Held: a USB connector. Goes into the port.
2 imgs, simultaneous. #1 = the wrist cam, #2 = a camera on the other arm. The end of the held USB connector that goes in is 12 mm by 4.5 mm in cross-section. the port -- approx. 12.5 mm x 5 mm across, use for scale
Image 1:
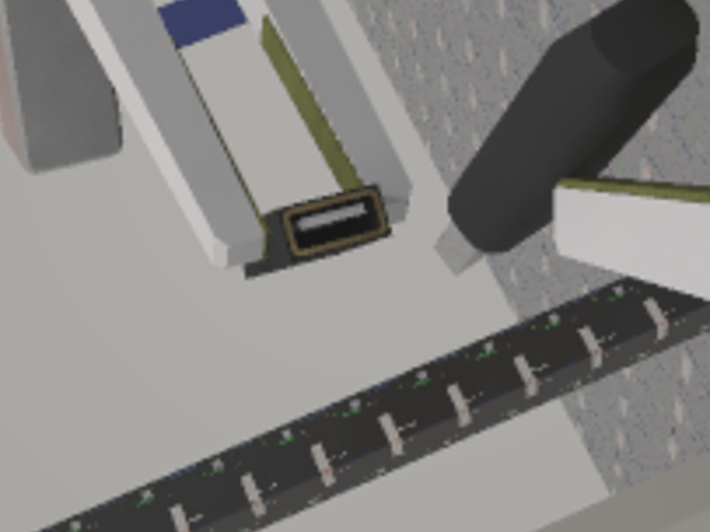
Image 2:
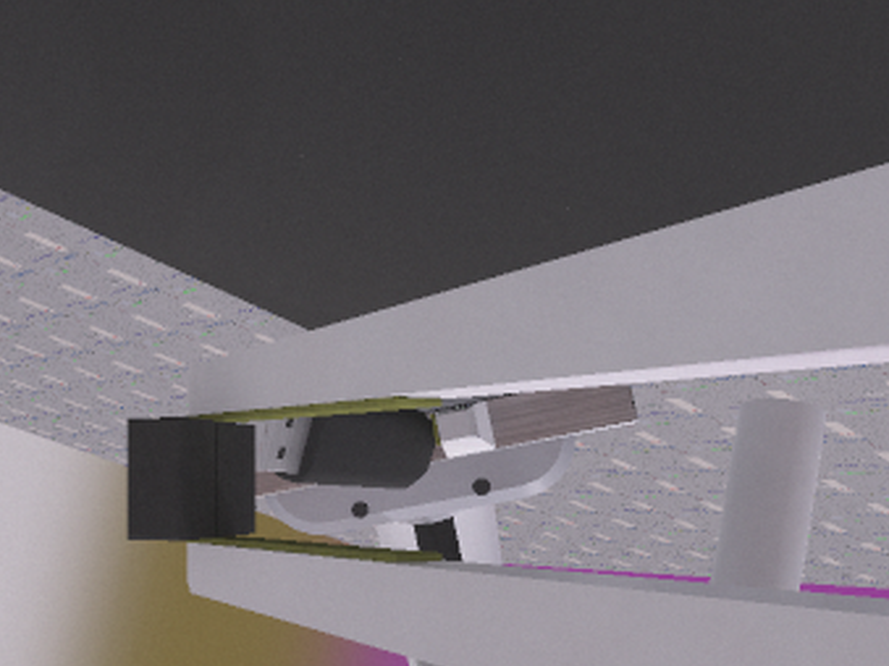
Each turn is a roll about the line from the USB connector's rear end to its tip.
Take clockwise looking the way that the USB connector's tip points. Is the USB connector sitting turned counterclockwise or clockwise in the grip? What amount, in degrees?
Counterclockwise, 31°
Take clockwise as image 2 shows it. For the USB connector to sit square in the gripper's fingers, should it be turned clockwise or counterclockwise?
Counterclockwise
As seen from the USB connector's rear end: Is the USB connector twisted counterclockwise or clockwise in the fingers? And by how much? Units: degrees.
Counterclockwise, 31°
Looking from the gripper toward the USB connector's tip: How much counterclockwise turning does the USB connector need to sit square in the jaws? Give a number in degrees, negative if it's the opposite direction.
-31
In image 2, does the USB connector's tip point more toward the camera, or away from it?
Toward
